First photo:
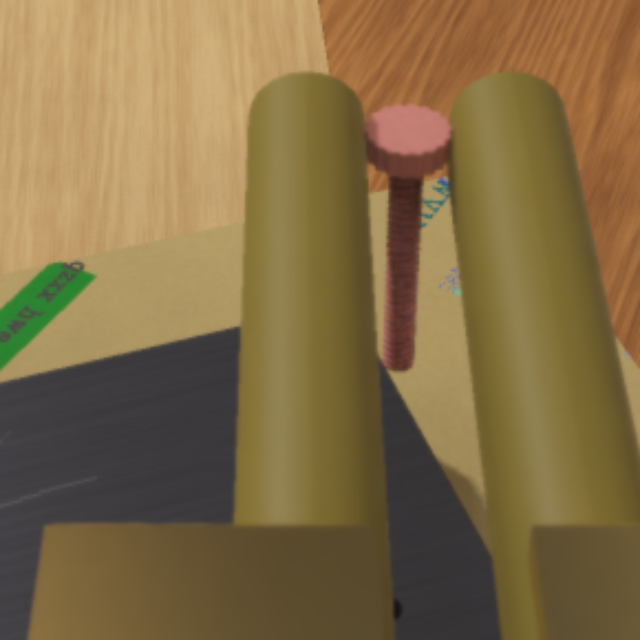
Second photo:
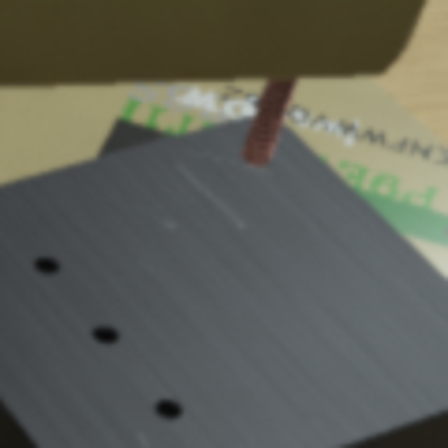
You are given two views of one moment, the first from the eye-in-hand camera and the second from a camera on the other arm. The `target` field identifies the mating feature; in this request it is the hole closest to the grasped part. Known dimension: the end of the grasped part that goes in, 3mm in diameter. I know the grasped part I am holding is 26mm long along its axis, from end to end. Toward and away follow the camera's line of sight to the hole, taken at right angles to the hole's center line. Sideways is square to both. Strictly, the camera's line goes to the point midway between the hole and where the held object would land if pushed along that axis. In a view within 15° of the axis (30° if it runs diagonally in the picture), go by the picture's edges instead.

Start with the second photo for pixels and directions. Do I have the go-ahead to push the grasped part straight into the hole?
Yes. It's lined up and straight, so slide it straight in.
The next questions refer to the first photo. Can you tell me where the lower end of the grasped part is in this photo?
(398, 362)
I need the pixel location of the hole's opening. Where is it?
(386, 609)
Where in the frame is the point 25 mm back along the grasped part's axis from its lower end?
(407, 142)
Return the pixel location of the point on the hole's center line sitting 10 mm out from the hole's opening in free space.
(389, 543)
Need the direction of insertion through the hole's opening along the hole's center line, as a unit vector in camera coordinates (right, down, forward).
[0.00, 0.82, 0.58]
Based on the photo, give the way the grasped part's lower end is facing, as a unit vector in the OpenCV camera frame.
[0.00, 0.82, 0.58]
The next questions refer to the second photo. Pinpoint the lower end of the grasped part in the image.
(255, 157)
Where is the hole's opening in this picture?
(168, 409)
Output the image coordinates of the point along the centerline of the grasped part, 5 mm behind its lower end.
(270, 114)
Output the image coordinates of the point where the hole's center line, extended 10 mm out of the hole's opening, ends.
(190, 344)
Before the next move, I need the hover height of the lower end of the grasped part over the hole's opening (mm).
35 mm
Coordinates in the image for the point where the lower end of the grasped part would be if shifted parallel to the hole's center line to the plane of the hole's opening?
(168, 409)
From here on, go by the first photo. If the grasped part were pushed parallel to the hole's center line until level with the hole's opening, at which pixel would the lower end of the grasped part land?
(386, 609)
